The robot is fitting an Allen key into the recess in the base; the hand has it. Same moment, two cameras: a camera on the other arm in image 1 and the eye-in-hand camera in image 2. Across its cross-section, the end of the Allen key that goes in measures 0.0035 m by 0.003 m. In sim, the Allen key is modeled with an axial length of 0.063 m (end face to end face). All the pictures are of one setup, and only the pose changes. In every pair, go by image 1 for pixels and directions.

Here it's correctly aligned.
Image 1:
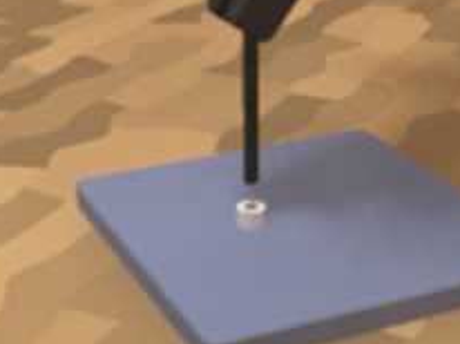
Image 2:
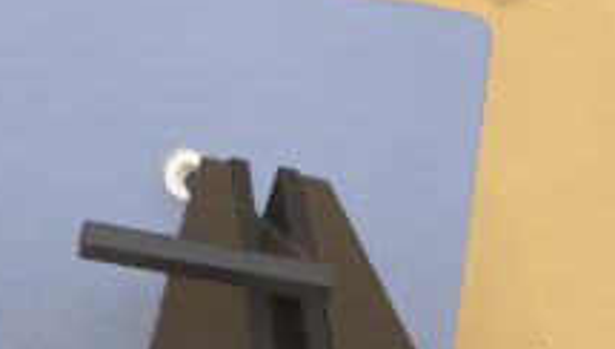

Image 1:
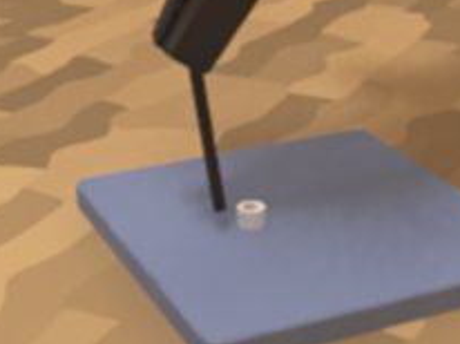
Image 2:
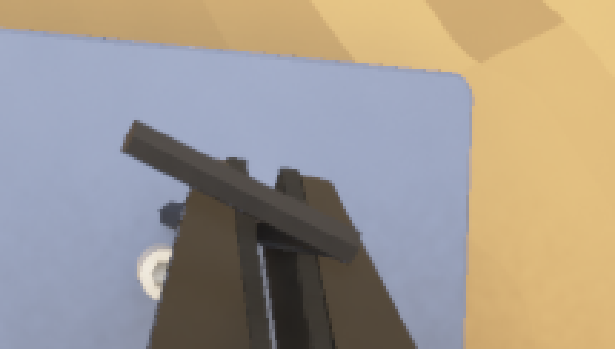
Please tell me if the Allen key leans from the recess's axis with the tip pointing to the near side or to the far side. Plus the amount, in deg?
near side, 3.1 degrees

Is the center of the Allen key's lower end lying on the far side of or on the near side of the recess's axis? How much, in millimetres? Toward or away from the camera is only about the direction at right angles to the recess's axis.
near side, 3.1 mm

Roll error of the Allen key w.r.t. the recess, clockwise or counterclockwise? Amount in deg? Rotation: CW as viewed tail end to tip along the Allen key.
clockwise, 20.2 degrees

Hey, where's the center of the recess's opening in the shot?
(250, 206)

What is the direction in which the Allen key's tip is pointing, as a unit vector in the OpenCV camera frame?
[0.16, 0.82, 0.54]
